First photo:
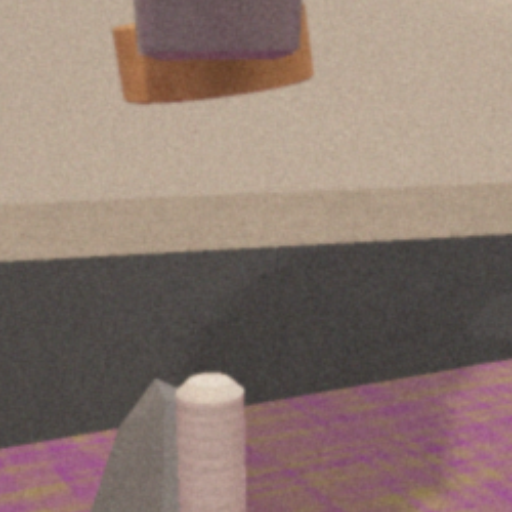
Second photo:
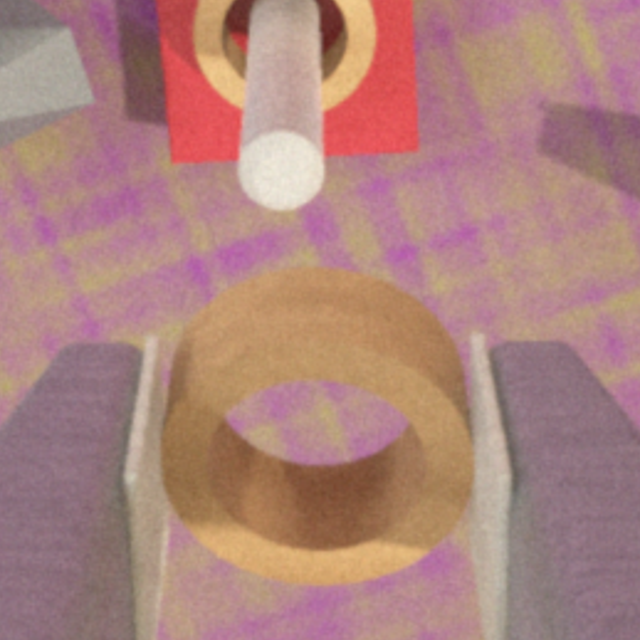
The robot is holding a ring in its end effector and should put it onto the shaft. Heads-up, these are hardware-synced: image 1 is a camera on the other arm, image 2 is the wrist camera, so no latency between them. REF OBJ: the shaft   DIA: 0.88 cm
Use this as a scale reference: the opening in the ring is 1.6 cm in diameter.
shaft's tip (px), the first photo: (209, 380)
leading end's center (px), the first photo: (219, 88)
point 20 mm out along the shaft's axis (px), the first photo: (204, 229)
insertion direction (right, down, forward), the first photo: [0.00, 0.96, 0.28]
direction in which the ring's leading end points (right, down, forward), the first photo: [0.12, 0.95, 0.28]
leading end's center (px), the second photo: (317, 385)
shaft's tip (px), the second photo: (280, 178)
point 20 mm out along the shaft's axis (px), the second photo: (278, 284)
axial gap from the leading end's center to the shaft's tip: 37.9 mm
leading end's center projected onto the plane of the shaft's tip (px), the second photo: (313, 159)
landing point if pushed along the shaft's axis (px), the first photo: (227, 387)

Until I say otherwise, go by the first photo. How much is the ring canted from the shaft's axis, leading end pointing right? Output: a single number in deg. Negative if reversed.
7

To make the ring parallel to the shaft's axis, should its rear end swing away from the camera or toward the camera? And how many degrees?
toward, 1°

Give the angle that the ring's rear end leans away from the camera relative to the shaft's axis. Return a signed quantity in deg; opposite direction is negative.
1

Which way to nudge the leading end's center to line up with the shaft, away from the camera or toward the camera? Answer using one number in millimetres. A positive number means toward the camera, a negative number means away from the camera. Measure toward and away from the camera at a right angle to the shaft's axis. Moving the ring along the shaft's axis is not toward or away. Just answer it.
-3.2

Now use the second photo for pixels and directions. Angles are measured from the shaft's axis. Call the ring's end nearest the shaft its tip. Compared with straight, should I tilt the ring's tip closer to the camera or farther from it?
Farther from the camera.

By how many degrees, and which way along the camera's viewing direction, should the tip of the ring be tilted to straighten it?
7° away from the camera
